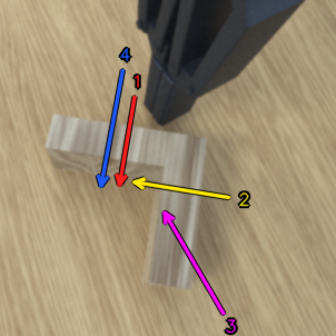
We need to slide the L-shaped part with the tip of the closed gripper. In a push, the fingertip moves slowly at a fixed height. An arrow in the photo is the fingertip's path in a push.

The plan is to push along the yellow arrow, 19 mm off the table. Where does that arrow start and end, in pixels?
From (228, 197) to (134, 182)

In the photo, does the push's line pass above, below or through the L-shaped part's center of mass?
Through it

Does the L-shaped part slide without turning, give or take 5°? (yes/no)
yes
